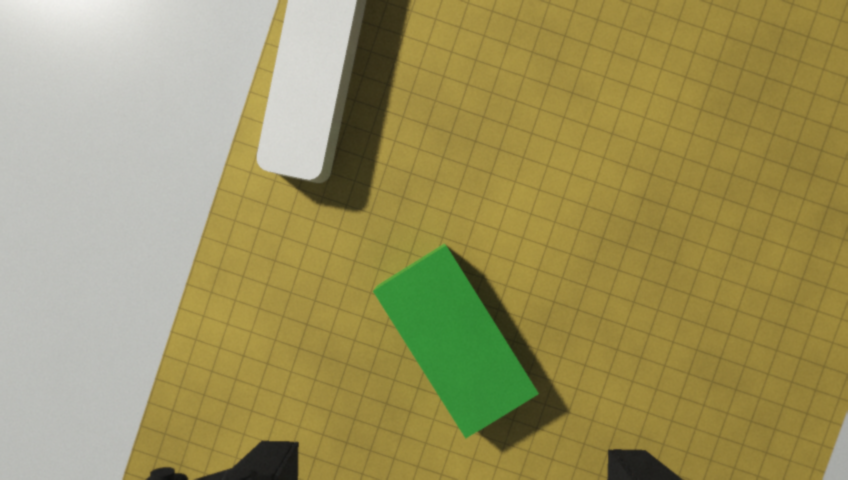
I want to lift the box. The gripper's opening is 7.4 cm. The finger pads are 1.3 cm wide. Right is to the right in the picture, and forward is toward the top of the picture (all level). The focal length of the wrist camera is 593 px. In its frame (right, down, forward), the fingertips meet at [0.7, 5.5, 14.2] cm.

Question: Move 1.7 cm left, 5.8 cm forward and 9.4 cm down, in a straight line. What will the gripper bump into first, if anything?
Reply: Nothing

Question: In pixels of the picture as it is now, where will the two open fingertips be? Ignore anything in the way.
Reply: [305, 223] and [492, 227]

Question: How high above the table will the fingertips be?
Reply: 1.7 cm
